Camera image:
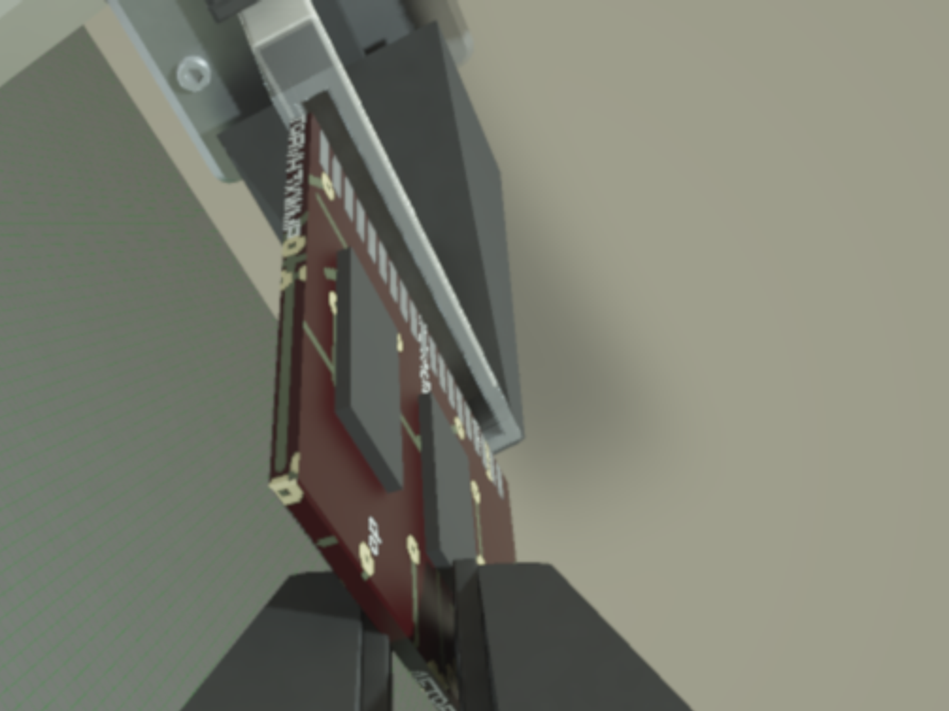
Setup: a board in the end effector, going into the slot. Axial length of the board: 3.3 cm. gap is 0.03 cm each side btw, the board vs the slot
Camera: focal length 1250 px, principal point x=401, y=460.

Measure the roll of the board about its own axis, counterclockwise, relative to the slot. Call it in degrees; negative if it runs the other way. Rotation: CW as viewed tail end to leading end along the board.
0.6
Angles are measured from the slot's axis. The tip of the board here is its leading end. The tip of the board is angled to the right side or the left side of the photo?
It is angled to the right side.
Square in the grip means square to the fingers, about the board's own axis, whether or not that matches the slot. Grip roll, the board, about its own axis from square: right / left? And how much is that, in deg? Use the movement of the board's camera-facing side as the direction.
left, 19.9°
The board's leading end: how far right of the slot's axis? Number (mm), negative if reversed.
-1.2
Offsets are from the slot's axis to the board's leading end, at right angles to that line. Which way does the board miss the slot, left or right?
left
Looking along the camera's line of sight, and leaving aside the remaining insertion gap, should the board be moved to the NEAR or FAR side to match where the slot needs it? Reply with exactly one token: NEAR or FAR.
FAR
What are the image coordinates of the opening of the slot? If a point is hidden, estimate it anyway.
x=416, y=294
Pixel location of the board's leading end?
x=414, y=326
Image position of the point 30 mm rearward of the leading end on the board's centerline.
x=431, y=652
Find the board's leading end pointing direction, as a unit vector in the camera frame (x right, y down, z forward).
[-0.03, -0.74, 0.67]
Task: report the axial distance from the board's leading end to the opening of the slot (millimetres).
5.7 mm
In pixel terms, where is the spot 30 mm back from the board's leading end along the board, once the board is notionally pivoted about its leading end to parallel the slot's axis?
x=548, y=632
